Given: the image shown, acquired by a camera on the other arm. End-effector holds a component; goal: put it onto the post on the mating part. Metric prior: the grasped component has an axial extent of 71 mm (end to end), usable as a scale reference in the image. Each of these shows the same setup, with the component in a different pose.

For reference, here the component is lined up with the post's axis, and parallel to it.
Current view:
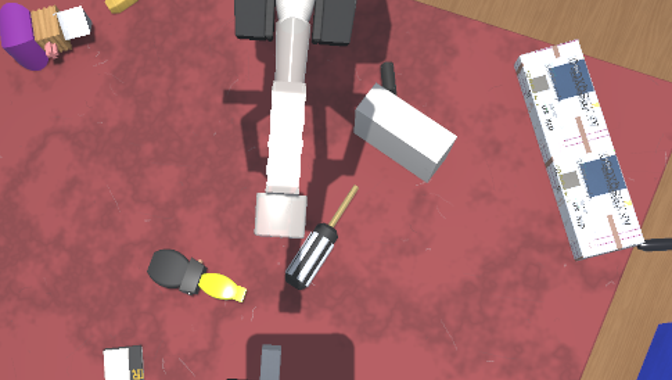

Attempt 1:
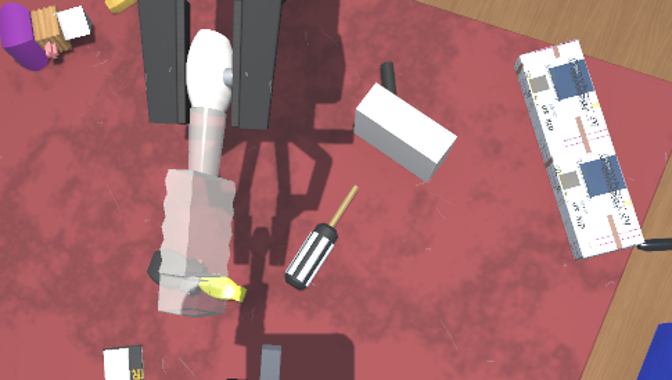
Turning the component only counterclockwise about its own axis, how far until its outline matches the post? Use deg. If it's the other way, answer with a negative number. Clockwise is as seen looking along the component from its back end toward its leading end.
27
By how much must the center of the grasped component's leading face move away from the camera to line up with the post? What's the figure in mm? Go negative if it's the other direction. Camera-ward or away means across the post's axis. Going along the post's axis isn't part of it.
-2.8
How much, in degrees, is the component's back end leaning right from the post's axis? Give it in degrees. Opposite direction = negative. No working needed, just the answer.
2
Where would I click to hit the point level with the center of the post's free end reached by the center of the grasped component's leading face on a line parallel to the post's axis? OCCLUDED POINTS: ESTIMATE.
(190, 341)

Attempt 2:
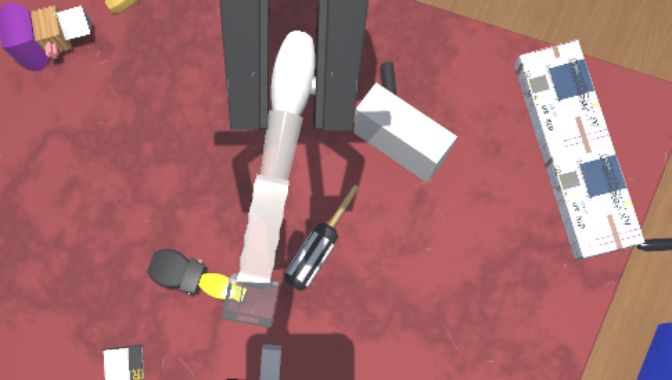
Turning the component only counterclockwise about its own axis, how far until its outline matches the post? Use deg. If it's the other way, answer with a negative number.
0
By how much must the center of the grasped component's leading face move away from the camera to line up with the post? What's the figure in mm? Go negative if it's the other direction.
1.8
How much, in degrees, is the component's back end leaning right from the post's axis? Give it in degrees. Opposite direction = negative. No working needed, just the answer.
7
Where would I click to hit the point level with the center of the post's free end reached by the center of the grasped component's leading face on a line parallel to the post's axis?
(246, 347)
